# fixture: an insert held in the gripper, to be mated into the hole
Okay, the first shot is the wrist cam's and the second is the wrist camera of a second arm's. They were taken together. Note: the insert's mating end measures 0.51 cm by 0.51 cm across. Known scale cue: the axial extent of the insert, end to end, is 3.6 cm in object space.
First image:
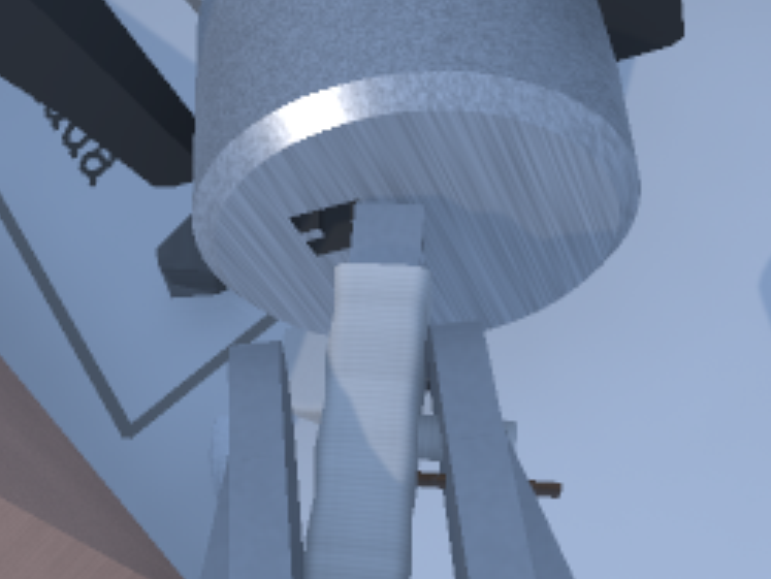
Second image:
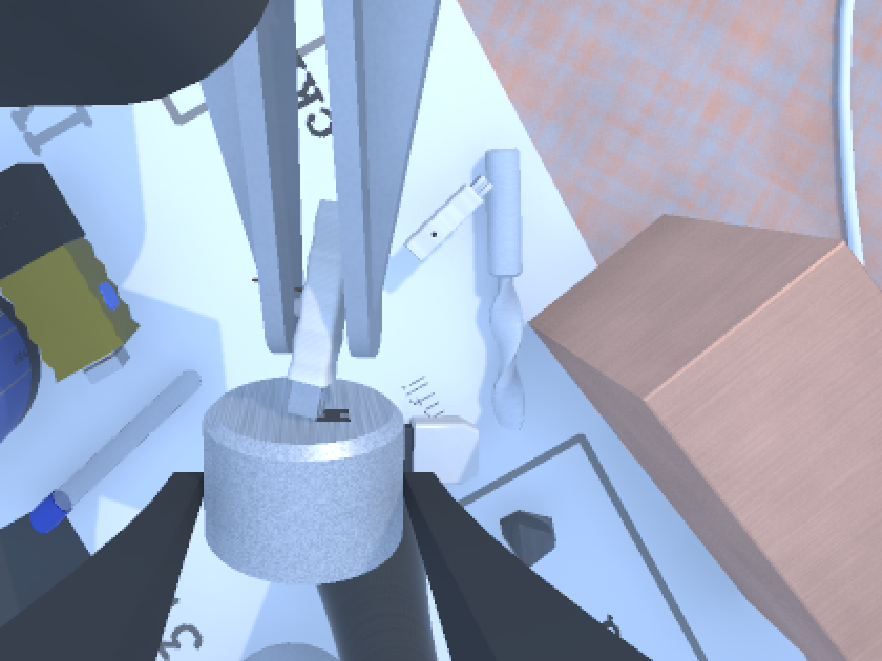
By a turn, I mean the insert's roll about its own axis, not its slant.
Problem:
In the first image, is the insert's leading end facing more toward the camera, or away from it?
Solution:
away

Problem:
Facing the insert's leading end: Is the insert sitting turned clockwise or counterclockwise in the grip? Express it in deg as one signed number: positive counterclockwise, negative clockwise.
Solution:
-1
